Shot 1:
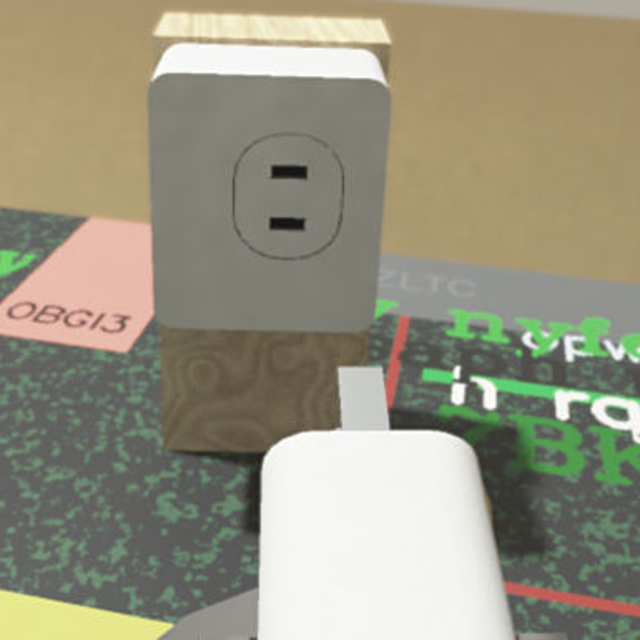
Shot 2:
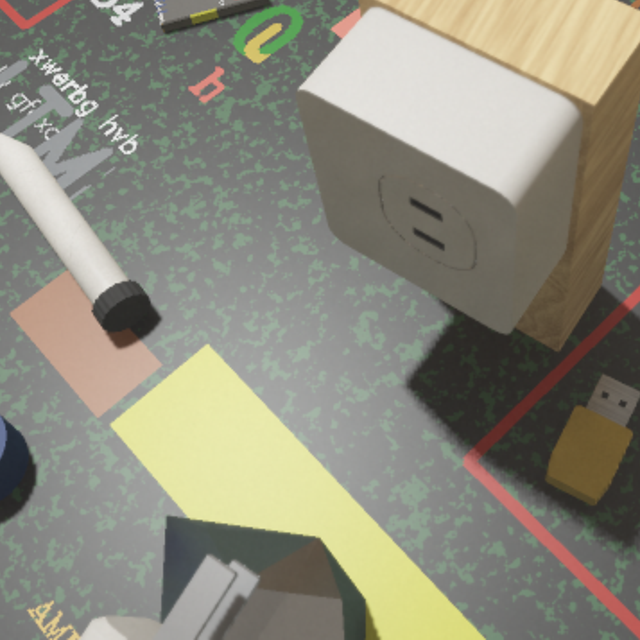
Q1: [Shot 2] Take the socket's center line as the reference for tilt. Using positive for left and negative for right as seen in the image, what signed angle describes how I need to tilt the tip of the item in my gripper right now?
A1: -3.8°

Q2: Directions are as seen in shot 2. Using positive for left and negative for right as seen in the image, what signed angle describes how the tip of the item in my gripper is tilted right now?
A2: 3.8°

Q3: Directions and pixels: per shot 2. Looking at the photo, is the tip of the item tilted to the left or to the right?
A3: To the left.

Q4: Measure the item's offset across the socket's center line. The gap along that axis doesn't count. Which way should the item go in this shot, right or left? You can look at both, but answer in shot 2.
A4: It should go left.

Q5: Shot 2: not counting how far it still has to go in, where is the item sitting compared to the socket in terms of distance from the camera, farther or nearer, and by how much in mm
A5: nearer, 3.4 mm

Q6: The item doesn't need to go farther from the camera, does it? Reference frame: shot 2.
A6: Yes, it does.

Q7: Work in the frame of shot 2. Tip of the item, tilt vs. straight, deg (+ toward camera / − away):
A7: 10.4°

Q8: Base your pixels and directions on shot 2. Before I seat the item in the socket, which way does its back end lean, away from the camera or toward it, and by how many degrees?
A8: Away from the camera, by 10.4 degrees.
